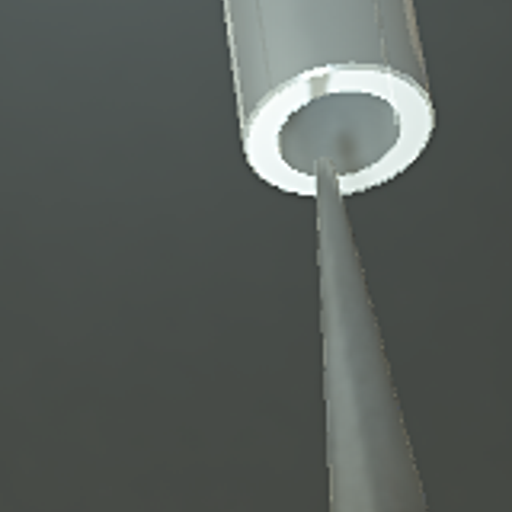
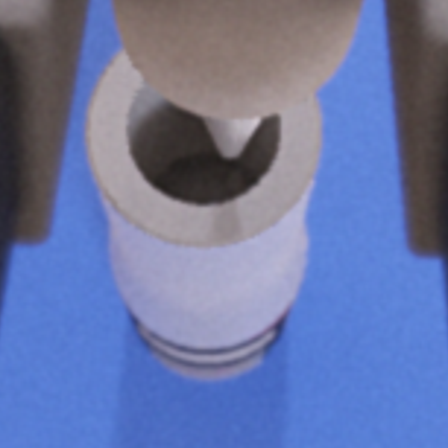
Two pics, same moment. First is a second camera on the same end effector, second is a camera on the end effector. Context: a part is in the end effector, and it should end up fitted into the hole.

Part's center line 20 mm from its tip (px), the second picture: (232, 88)
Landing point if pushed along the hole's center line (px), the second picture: (229, 157)
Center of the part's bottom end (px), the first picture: (323, 163)
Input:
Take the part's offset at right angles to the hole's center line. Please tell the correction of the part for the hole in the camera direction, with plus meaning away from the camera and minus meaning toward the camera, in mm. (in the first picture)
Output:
+2.3 mm
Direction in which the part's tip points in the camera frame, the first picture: [-0.08, -0.90, 0.44]
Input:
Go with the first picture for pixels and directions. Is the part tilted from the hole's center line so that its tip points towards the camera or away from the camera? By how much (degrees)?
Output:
0°
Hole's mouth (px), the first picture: (338, 135)
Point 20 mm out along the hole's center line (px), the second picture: (201, 71)
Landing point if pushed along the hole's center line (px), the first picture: (317, 122)
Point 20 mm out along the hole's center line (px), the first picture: (367, 309)
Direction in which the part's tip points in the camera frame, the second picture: [-0.04, 0.26, 0.96]
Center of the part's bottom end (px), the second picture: (230, 146)
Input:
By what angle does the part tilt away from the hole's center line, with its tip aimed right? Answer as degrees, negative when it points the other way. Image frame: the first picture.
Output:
0
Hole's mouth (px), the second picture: (204, 129)
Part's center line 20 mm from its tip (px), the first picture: (351, 342)
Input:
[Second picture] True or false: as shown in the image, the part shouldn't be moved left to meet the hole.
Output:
False
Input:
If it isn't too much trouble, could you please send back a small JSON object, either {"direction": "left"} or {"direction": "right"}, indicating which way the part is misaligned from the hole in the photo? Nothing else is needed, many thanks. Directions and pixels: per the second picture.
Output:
{"direction": "right"}
